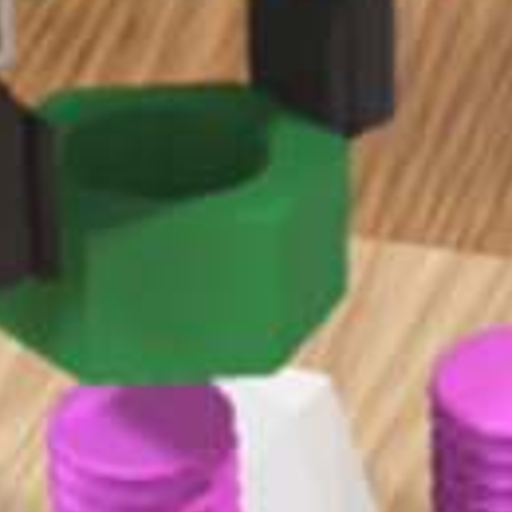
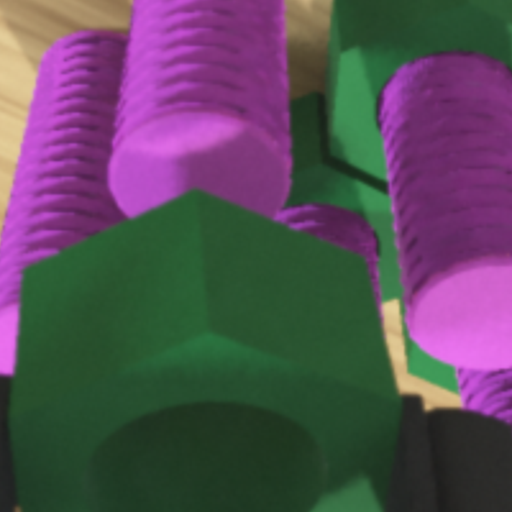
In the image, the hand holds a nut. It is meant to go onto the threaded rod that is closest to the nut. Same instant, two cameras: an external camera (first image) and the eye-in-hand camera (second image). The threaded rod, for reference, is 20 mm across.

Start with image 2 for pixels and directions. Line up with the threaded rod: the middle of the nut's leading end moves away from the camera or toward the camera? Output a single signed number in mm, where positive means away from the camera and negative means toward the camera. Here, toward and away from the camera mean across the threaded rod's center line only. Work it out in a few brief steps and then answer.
Image 2: leading end at [193, 329], threaded rod at [199, 184]
Image 1: leading end at [163, 307], threaded rod at [141, 415]
Let g be the gap along the axis, d the offset away from image 2's camera, and s the offset to the right in image 2
s ≈ 0.2 mm
In image 2 it looks 14.0 mm out along the axis: 0.7 g + 0.72 d = 14.0
In image 1 it looks 10.5 mm out along the axis: 0.82 g - 0.47 d + 0.31 s = 10.5
Solving: g = 15.3 mm, d = 4.5 mm
Final answer: -4.5

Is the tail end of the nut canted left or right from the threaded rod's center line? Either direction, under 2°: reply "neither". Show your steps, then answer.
Leading end at [193, 329]
10 mm back along its center line: [200, 414]
If it were straight, that would be at [189, 418]
The difference has a component of 10.9 px right
At about 11.06 px/mm, that's 10.9 / 11.06 = 1.0 mm
Its tail end leans asin(1.0 / 10) = 6° that way, so its leading end points left
Final answer: Right

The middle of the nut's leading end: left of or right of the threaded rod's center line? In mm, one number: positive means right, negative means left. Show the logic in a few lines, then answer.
Leading end at [193, 329], threaded rod at [199, 184]
Gap along the axis ≈ 15.3 mm
Pushed straight on, it lands at [199, 215]
Its miss has a component of 1.9 px right
Scale that way ≈ 9.35 px/mm
Offset = 1.9 / 9.35 = 0.2 mm
Final answer: 0.2

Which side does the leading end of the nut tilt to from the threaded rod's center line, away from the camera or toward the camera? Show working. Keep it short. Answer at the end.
If it were straight, the nut would be seen about 51° from end-on
It's seen about 48° from end-on
Its tail end leans 51 - 48 = 3° toward the camera, so its leading end points away from the camera
Final answer: Away

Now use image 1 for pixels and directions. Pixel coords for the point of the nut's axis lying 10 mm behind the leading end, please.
[163, 216]

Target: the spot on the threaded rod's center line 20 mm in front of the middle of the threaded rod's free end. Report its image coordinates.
[132, 248]

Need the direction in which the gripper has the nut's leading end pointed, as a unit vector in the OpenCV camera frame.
[-0.04, 0.92, 0.39]

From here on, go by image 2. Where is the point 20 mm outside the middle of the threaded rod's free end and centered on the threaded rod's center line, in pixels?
[191, 338]

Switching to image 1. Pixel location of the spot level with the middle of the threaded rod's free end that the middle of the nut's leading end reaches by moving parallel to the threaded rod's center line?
[169, 434]

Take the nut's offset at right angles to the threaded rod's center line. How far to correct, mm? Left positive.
2.7 mm

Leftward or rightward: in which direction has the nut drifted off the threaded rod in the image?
Rightward
